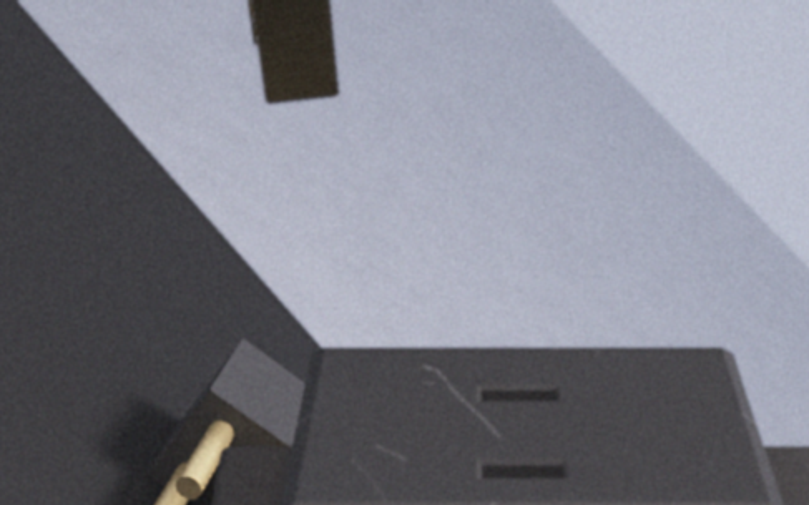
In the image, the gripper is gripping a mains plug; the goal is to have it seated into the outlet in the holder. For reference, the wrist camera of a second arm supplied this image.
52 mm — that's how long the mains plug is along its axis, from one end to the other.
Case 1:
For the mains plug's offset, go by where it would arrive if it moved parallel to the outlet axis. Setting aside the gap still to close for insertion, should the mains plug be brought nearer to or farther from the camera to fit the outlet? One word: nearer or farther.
nearer
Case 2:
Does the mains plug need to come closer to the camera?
Yes.
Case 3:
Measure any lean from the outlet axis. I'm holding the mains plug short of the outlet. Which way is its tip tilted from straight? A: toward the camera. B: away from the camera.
B
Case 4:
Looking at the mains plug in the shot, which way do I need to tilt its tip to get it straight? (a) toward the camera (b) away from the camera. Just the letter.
a
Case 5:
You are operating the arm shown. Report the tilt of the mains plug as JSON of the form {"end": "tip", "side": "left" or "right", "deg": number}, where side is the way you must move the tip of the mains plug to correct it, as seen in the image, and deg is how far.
{"end": "tip", "side": "left", "deg": 2}
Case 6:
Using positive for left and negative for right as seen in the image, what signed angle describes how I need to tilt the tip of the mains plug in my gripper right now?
2°
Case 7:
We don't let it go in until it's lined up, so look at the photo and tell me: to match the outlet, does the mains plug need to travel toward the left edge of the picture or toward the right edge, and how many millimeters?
Toward the right edge, 19 mm
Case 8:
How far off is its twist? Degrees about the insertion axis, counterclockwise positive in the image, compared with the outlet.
+12
